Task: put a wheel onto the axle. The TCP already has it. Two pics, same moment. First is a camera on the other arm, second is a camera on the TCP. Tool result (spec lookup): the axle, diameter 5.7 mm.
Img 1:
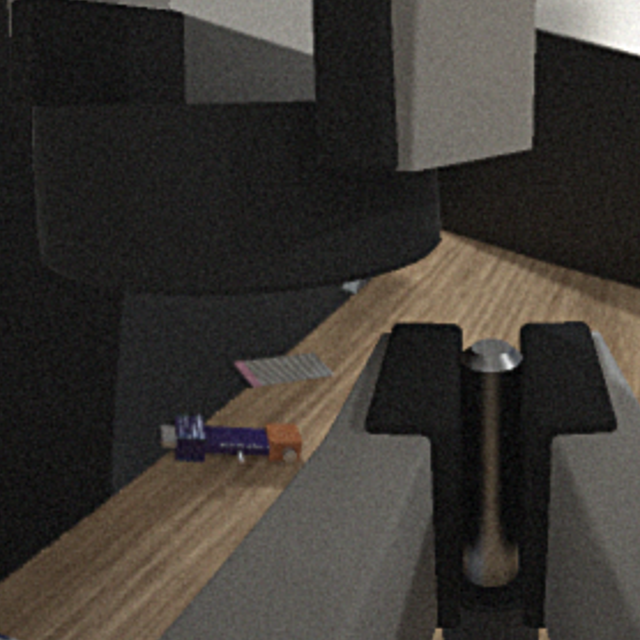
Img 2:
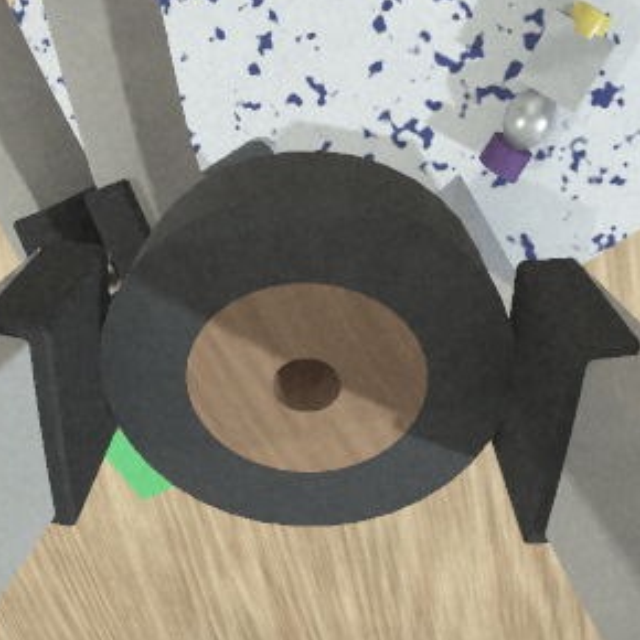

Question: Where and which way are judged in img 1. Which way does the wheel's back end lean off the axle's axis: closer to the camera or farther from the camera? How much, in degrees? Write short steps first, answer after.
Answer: If it were straight, the wheel would be seen about 70° from end-on
It's seen about 80° from end-on
Its back end leans 80 - 70 = 10° farther from the camera, so its leading end points closer to the camera
So: Farther, 10 degrees
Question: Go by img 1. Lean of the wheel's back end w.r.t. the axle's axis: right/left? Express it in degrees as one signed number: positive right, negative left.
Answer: -1
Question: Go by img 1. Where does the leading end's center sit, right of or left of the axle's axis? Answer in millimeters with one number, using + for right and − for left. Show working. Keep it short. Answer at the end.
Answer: Leading end at (241, 251), axle at (491, 347)
Gap along the axis ≈ 3.9 mm
Pushed straight on, it lands at (244, 283)
Its miss has a component of 242.1 px left
Scale that way ≈ 9.94 px/mm
Offset = 242.1 / 9.94 = 24.4 mm
So: -24.4
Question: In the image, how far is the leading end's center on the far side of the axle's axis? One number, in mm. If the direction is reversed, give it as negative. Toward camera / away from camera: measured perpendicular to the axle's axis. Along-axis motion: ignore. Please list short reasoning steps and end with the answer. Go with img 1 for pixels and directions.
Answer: Img 1: leading end at (241, 251), axle at (491, 347)
Img 2: leading end at (309, 314), axle at (96, 280)
Let g be the gap along the axis, d the offset away from img 1's camera, and s the offset to the right in img 1
s ≈ -24.4 mm
In img 1 it looks 9.4 mm out along the axis: 0.89 g + 0.46 d + 0.09 s = 9.4
In img 2 it looks 19.5 mm across the axis (down is positive): 1.0 d - 0.07 s = 19.5
Solving: g = 3.8 mm, d = 17.8 mm
So: 17.8
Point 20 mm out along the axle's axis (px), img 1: (490, 136)
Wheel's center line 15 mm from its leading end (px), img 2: (306, 380)
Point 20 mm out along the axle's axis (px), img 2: (27, 330)
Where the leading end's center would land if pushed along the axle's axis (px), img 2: (313, 303)
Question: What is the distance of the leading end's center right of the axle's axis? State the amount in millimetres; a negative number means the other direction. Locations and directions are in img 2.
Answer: 30.1
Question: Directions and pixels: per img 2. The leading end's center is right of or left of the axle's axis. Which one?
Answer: Right
